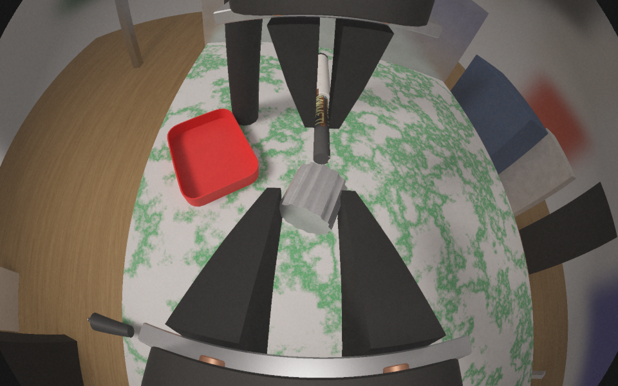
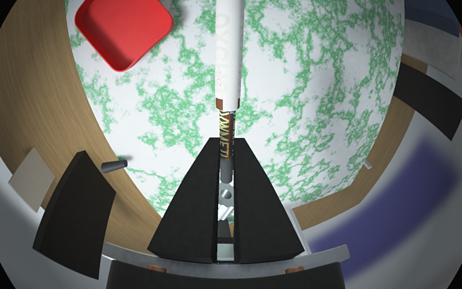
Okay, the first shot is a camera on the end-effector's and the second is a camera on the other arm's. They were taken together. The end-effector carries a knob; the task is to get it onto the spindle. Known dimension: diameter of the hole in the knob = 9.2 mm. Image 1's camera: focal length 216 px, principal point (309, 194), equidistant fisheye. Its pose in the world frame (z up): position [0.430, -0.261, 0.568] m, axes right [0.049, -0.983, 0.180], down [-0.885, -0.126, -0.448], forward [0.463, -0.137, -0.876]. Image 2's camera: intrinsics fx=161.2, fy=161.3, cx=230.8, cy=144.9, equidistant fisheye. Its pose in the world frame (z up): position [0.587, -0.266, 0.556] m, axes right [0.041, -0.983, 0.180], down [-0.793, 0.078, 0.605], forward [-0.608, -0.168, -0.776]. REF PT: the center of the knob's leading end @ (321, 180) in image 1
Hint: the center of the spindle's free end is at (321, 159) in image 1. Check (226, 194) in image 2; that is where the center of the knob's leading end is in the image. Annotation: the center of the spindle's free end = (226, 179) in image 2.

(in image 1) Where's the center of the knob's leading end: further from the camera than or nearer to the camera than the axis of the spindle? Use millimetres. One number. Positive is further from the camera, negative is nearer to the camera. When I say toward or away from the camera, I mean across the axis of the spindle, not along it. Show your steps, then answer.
Image 1: leading end at (321, 180), spindle at (321, 159)
Image 2: leading end at (226, 194), spindle at (226, 179)
Let g be the gap along the axis, d the offset away from image 1's camera, and s the offset to the right in image 1
s ≈ 0.1 mm
In image 1 it looks 10.2 mm out along the axis: 0.76 g + 0.66 d = 10.2
In image 2 it looks 11.8 mm out along the axis: 0.7 g - 0.71 d + 0.04 s = 11.8
Solving: g = 15.0 mm, d = -1.8 mm
Final answer: -1.8
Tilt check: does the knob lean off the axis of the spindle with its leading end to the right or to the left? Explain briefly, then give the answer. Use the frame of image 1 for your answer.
Leading end at (321, 180)
20 mm back along its center line: (305, 216)
If it were straight, that would be at (321, 219)
The difference has a component of 16.2 px to the left
At about 2.36 px/mm, that's 16.2 / 2.36 = 6.9 mm
Its tail end leans asin(6.9 / 20) = 20° that way, so its leading end points to the right
Final answer: Right
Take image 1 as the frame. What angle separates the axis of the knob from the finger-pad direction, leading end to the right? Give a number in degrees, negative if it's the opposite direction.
20
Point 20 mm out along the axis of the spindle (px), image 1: (321, 191)
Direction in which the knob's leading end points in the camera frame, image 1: [0.38, -0.80, 0.48]
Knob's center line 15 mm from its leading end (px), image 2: (220, 204)
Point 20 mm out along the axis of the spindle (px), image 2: (226, 196)
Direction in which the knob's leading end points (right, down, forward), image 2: [0.37, -0.77, -0.52]
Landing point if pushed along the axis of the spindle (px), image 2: (226, 181)
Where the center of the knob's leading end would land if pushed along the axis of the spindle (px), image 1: (321, 156)
